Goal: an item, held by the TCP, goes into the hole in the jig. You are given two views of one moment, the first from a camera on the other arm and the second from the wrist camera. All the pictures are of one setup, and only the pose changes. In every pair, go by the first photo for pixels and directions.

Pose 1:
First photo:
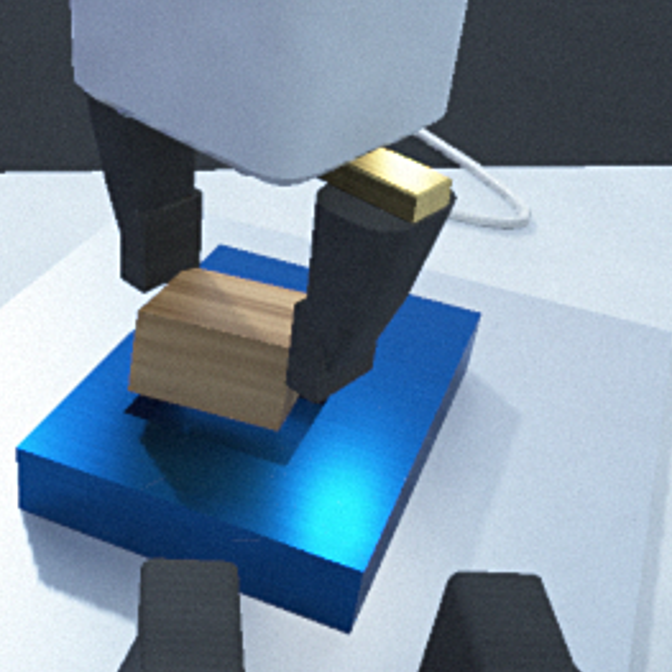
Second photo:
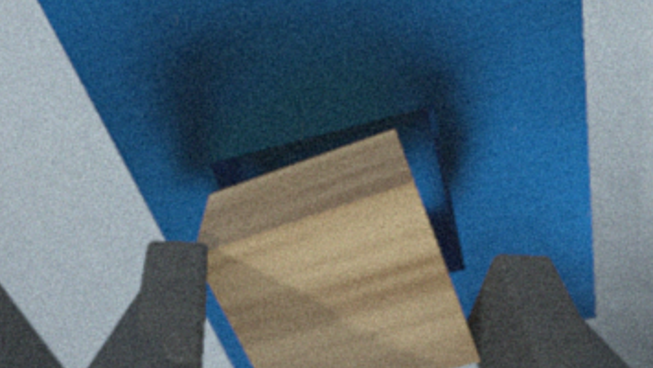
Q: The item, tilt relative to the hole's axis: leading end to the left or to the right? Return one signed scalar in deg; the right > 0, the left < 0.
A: -3.4
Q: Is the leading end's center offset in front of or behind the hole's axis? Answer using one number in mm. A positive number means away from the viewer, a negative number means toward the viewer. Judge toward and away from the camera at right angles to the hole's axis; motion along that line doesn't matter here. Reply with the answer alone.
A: -0.6
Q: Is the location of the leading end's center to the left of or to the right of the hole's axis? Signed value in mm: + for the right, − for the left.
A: -3.3
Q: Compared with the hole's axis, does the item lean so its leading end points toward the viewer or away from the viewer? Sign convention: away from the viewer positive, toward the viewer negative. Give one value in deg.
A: -9.6
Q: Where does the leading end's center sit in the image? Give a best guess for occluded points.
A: [224, 381]

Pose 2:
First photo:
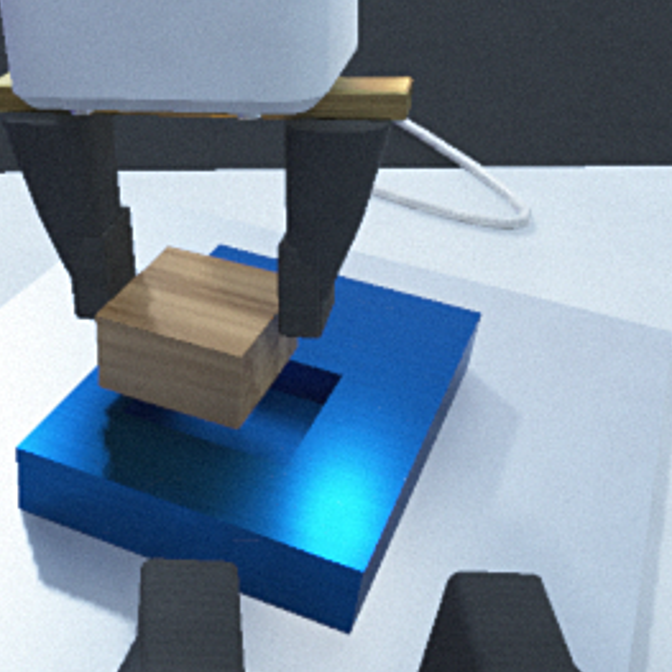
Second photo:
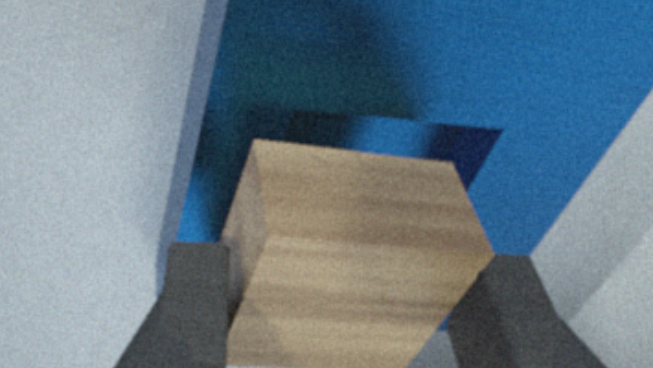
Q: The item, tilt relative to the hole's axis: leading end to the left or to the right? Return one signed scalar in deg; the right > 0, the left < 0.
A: 2.8
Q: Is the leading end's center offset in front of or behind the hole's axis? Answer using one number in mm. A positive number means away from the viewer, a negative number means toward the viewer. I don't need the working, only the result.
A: 2.7
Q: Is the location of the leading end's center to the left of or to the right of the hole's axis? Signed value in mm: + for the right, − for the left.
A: -9.4
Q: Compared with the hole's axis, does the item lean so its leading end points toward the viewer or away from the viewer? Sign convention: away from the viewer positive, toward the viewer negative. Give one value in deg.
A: 2.0
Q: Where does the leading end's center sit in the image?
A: [200, 367]

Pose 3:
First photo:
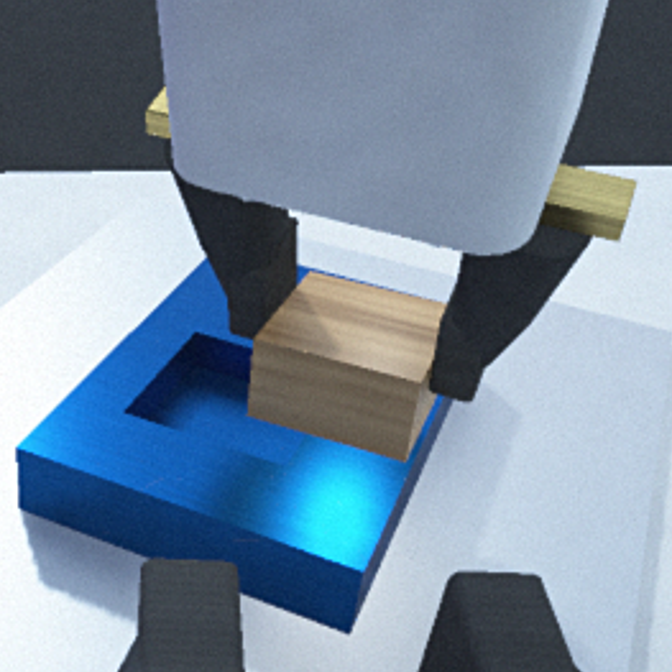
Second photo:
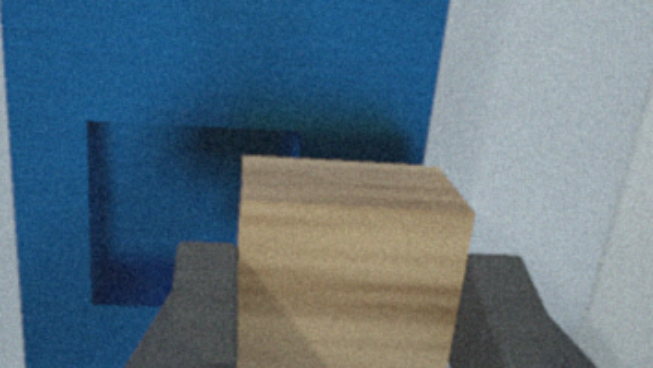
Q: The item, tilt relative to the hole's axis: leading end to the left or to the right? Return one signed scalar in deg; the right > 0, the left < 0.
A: 1.2
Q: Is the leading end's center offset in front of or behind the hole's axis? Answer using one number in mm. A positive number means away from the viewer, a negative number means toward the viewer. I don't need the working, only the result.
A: -7.6
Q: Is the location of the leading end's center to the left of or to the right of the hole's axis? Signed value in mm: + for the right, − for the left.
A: 26.4
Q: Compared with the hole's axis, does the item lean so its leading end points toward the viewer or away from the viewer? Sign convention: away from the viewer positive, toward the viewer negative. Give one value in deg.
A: -1.8
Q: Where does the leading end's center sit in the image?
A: [349, 397]
